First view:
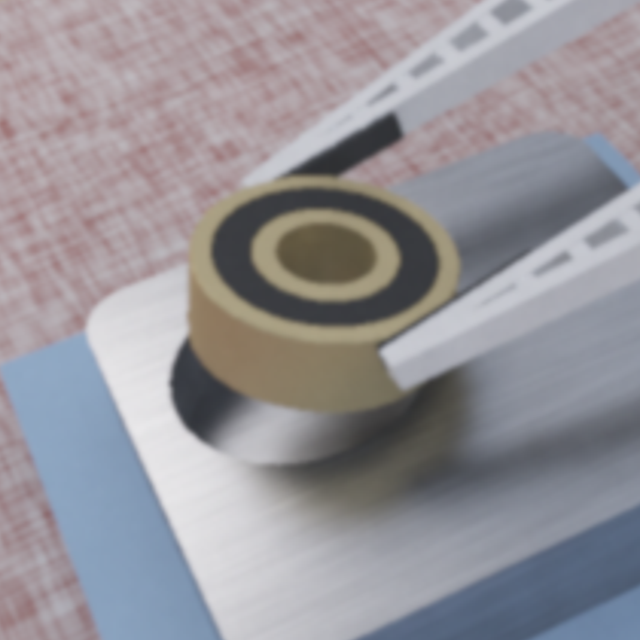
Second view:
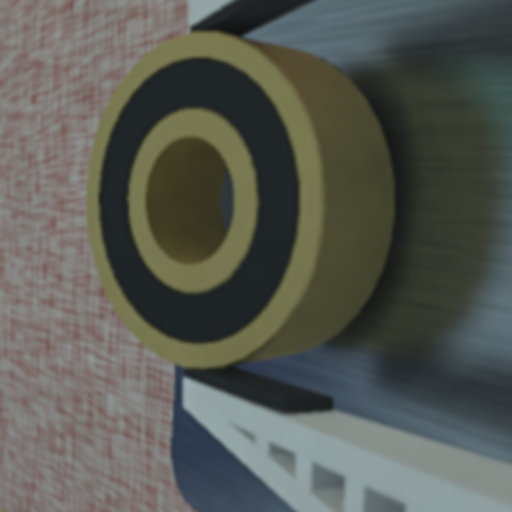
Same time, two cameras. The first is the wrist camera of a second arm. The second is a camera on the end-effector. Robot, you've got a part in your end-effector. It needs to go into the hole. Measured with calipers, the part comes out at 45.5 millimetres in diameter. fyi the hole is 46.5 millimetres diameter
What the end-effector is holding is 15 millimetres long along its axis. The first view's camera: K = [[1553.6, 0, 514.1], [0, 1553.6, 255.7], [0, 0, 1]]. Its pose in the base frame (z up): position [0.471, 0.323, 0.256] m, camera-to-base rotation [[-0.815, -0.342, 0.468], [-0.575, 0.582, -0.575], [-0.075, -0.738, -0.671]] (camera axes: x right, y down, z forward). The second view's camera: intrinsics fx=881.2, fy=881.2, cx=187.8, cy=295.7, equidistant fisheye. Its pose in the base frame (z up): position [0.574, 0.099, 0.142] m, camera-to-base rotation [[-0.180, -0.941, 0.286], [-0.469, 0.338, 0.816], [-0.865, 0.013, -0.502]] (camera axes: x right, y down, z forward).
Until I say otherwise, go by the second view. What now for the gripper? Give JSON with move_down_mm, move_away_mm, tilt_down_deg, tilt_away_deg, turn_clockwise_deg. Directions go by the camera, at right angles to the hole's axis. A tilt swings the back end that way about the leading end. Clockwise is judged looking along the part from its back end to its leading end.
{"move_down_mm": -0.2, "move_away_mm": 5.1, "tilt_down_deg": -2, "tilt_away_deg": 14, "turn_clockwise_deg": 0}
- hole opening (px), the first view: (299, 362)
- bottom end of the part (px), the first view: (319, 322)
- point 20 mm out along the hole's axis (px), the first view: (279, 279)
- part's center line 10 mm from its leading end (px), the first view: (324, 277)
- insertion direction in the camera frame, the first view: [0.08, 0.74, 0.67]
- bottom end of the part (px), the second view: (263, 201)
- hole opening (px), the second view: (283, 201)
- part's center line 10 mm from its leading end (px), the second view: (215, 200)
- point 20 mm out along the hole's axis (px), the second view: (170, 195)
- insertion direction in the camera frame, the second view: [0.86, -0.01, 0.50]
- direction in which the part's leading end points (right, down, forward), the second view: [0.72, -0.07, 0.69]
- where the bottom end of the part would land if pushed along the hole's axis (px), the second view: (303, 203)
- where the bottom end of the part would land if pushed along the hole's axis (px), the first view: (326, 351)
